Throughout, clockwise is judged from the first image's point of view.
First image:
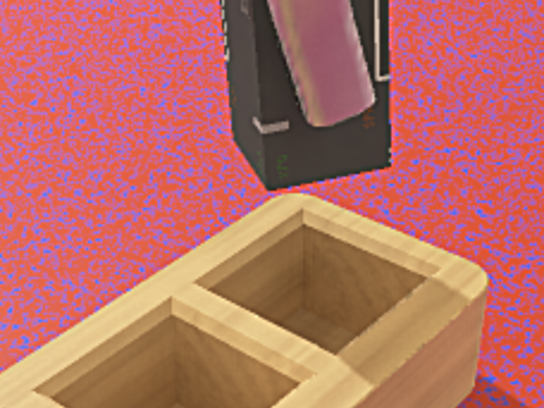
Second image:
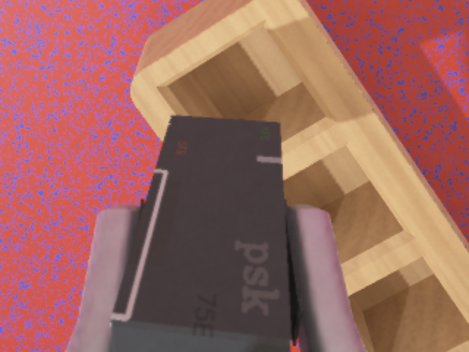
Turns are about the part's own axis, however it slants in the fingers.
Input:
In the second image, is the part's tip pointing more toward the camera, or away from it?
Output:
Away
